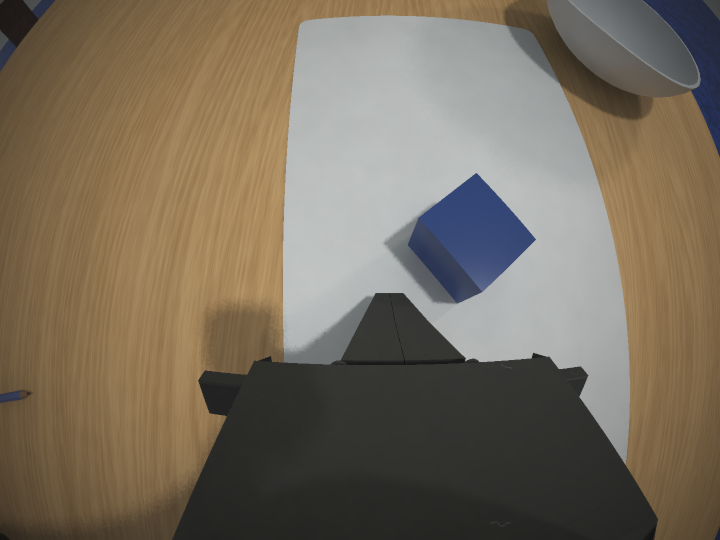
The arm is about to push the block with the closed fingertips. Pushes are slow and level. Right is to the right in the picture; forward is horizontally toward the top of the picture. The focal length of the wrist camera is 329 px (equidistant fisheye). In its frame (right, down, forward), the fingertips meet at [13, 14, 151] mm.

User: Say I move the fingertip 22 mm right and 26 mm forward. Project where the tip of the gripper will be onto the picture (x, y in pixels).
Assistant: [434, 246]

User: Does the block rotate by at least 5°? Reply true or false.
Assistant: true

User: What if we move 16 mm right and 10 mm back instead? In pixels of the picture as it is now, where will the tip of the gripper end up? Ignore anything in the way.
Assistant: [423, 320]

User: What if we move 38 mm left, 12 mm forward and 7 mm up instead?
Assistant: [305, 271]

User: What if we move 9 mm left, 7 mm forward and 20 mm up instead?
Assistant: [369, 276]
